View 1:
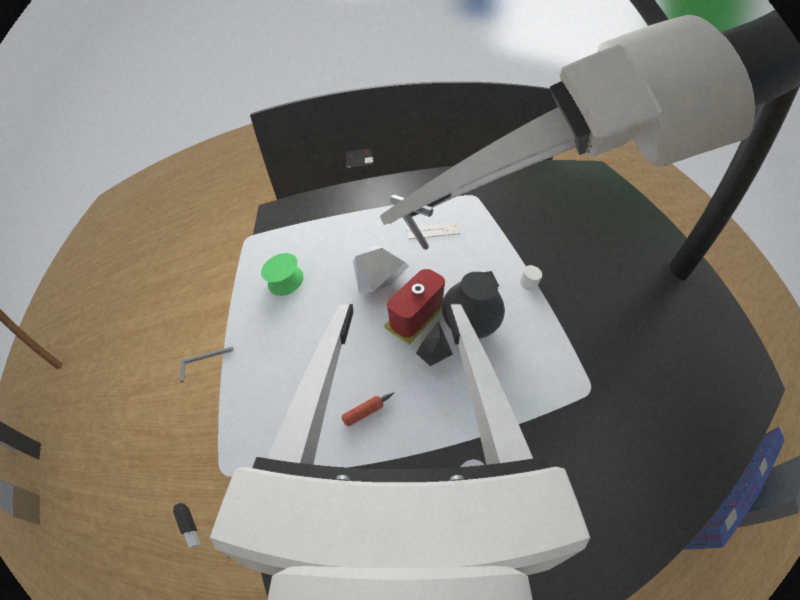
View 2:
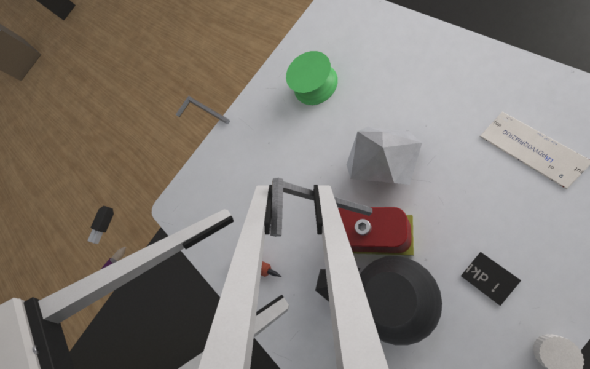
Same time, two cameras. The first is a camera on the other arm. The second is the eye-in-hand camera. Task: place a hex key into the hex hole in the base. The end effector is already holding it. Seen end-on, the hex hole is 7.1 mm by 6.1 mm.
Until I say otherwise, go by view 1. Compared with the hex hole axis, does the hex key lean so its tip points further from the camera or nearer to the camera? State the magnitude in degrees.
Further, 23 deg
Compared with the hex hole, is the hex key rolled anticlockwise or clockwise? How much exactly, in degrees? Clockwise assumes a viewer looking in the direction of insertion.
Can't tell exactly from this view: probably between 0 deg and 29 deg anticlockwise. I'd look again from closer, or from another side.
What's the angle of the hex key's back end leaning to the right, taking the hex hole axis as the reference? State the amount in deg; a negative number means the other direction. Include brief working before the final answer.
Tip at (425, 247)
50 mm back along its center line: (408, 218)
If it were straight, that would be at (426, 198)
The difference has a component of 18.2 px to the left
At about 1.36 px/mm, that's 18.2 / 1.36 = 13.4 mm
Its back end leans asin(13.4 / 50) = 16° that way, so its tip points to the right
Answer: -16
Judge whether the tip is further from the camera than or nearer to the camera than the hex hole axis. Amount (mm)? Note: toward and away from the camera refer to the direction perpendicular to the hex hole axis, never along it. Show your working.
View 1: tip at (425, 247), hex hole at (418, 288)
View 2: tip at (369, 211), hex hole at (362, 226)
Let g be the gap along the axis, d the offset away from view 1's camera, and s the offset to the right in view 1
s ≈ 6.5 mm
In view 1 it looks 35.8 mm out along the axis: 0.64 g + 0.77 d - 0.01 s = 35.8
In view 2 it looks -10.3 mm across the axis (down is positive): -0.98 d + 0.2 s = -10.3
Solving: g = 41.8 mm, d = 11.8 mm
Answer: Further, 11.8 mm
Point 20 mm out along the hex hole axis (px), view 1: (418, 274)
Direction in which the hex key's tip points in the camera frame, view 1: [0.33, 0.25, 0.91]
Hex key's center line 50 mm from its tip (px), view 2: (312, 195)
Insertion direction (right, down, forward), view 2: [0.38, 0.30, 0.87]
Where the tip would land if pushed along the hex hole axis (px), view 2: (380, 224)
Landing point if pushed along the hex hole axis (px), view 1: (425, 279)
